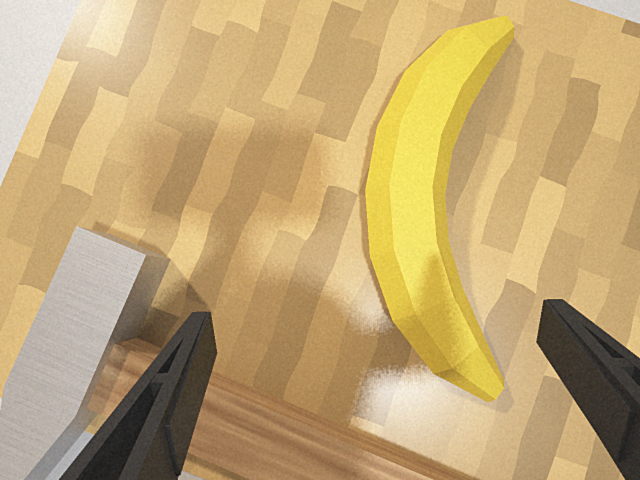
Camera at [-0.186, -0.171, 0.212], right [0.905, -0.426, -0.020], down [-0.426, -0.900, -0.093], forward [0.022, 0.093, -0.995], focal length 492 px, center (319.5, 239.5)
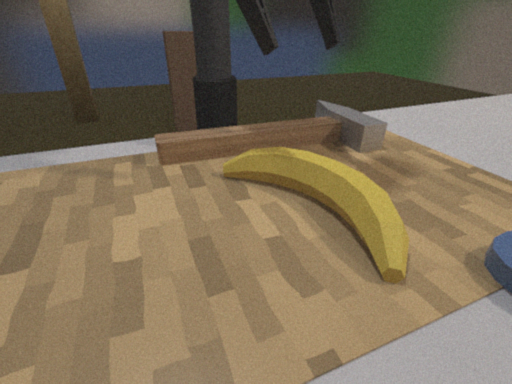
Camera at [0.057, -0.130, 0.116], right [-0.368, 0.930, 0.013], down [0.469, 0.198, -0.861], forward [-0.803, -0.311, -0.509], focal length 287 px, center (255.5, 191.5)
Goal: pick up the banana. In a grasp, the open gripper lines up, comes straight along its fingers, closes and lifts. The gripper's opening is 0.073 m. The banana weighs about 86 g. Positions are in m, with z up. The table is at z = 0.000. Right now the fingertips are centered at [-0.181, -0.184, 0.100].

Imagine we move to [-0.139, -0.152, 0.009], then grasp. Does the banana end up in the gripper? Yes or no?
Yes

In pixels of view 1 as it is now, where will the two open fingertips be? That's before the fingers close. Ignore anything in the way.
[325, 200] and [501, 193]

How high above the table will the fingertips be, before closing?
0.009 m

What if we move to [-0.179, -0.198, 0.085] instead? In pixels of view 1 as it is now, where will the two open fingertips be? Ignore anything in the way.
[257, 376] and [547, 366]
